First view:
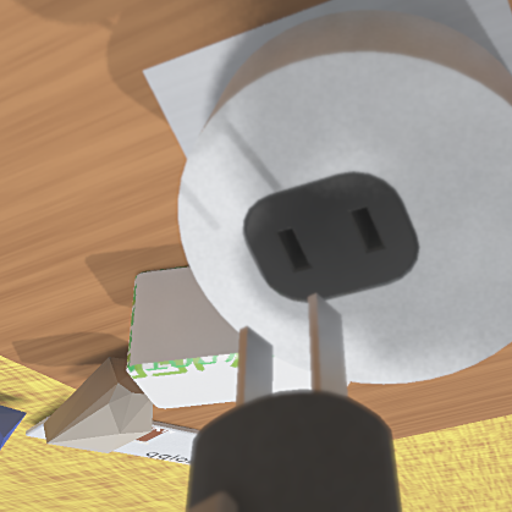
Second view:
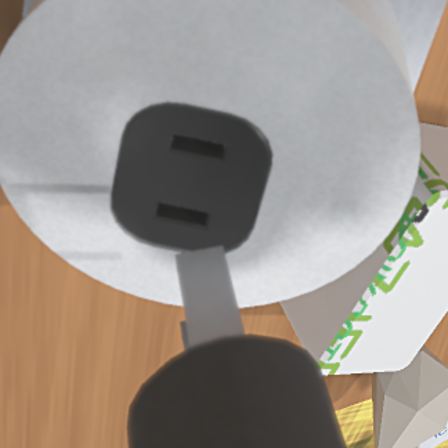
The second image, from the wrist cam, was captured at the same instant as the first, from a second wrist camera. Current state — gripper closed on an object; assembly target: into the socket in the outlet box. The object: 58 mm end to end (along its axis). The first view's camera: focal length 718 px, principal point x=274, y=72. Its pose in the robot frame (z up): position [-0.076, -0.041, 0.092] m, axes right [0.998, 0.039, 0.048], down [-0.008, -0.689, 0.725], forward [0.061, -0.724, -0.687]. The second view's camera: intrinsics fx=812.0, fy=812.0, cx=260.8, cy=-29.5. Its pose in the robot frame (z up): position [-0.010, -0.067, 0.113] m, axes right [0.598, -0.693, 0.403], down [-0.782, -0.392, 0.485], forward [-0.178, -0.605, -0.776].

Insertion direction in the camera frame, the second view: [0.05, -0.43, 0.90]
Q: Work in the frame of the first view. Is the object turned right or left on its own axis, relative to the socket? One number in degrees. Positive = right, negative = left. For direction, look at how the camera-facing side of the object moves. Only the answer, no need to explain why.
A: -13
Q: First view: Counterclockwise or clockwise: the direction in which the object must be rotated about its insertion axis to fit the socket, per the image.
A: clockwise
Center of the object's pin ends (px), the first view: x=290, y=319
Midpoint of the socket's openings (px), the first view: x=329, y=240
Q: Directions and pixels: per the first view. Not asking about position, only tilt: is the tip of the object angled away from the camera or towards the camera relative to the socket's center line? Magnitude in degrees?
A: 13 degrees towards
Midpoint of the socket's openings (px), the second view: x=189, y=183
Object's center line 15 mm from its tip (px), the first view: x=291, y=417
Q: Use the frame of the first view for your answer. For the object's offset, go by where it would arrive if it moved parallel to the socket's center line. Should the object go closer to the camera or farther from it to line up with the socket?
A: Closer
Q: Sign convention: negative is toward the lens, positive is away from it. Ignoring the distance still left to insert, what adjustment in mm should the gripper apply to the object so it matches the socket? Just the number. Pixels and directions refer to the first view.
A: -7.4
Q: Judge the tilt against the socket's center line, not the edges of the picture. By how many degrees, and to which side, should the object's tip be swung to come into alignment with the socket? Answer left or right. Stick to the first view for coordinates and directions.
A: 10 degrees, right
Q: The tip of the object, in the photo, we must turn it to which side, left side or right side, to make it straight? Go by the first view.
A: right
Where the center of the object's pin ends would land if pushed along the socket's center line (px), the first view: x=299, y=272
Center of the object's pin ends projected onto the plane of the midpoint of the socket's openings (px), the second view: x=209, y=226
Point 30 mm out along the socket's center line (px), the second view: x=153, y=365
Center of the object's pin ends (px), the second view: x=200, y=286
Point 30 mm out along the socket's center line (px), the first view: x=309, y=383
